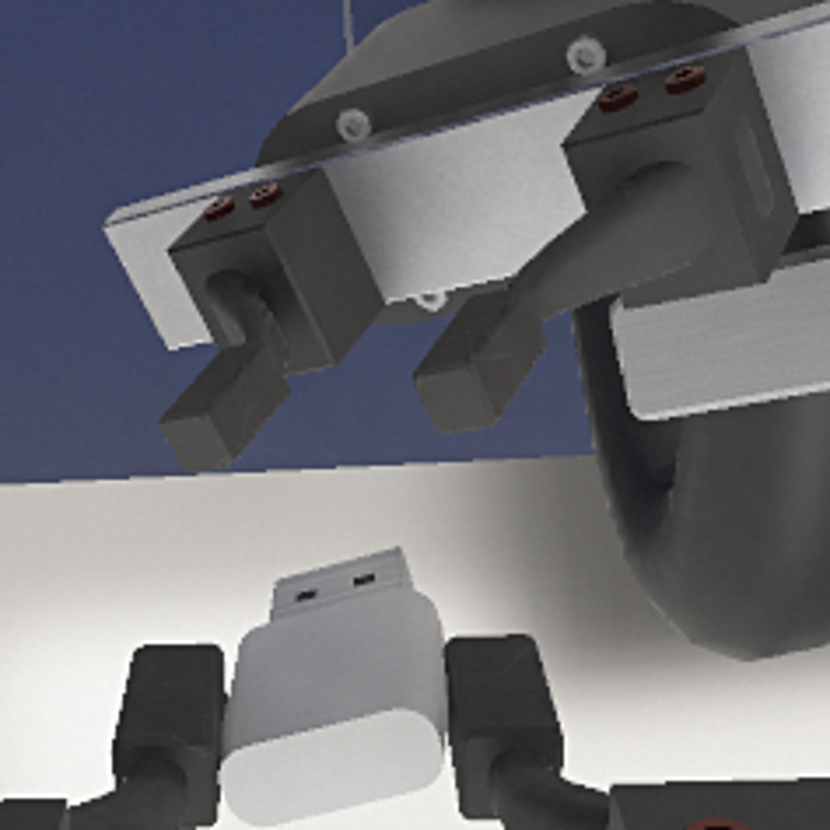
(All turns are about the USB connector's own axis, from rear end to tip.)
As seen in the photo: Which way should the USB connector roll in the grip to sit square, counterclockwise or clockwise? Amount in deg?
Clockwise, 15.8°
